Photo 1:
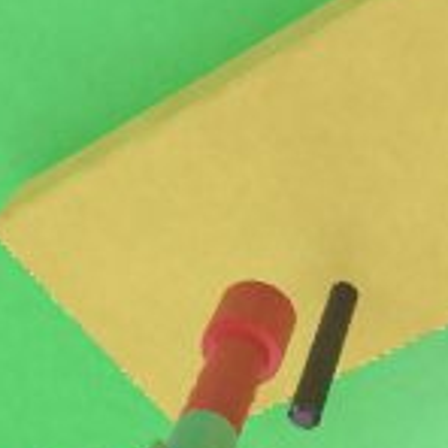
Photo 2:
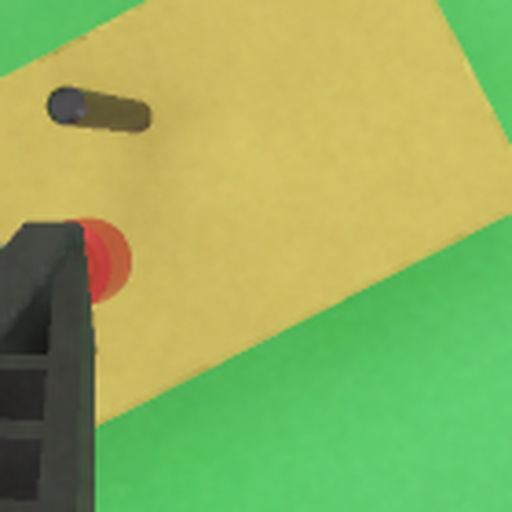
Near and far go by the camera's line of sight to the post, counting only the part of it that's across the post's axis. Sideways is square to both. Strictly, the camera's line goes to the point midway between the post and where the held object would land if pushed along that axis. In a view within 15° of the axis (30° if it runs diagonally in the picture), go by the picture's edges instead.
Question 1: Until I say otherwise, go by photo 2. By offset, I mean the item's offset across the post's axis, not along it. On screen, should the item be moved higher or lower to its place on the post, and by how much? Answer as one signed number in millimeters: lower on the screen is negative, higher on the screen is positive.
+19.8 mm

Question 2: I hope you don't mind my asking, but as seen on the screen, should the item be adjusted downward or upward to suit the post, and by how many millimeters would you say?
Upward, 19.8 mm

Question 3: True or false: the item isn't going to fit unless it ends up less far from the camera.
False

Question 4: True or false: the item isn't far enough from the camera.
True

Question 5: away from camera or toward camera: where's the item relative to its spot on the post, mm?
toward camera, 2.3 mm
